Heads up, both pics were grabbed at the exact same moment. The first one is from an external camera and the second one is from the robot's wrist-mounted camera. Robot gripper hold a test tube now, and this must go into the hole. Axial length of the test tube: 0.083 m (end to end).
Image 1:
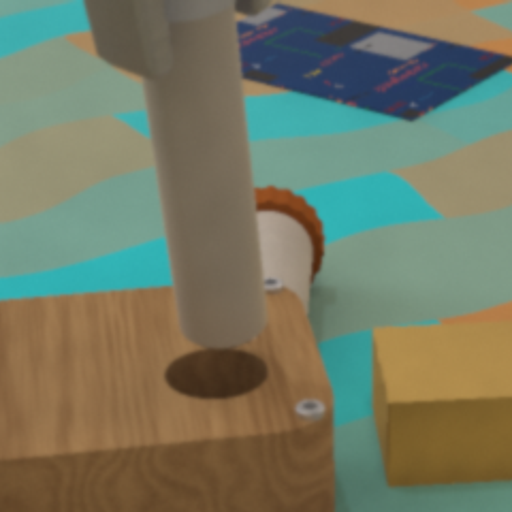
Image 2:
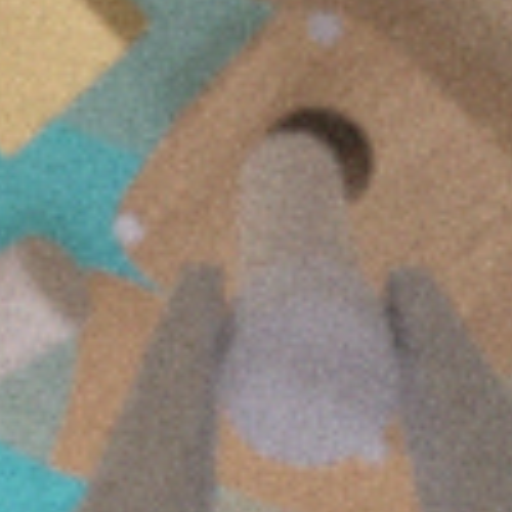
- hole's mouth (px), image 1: [216, 373]
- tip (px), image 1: [224, 324]
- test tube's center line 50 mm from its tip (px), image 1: [193, 92]
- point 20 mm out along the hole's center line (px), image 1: [211, 279]
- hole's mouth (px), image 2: [316, 161]
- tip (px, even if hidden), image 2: [290, 180]
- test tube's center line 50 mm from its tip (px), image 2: [300, 283]
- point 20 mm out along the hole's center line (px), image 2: [301, 202]
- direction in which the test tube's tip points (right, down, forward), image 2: [0.03, -0.35, 0.94]
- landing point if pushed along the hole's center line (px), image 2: [297, 162]
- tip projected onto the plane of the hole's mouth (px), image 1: [226, 365]
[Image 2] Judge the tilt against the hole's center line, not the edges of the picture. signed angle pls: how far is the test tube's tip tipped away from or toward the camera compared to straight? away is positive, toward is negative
+7°
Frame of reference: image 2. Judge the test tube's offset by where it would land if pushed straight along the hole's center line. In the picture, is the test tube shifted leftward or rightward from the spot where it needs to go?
It's shifted leftward.
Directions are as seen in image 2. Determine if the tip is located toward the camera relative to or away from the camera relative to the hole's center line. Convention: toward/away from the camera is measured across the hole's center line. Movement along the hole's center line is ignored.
away
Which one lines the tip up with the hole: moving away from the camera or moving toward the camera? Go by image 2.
toward
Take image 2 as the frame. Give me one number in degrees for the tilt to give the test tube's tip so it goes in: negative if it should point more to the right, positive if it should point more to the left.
-8°
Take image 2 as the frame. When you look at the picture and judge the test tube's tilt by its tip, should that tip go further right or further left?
The tip should go further right.
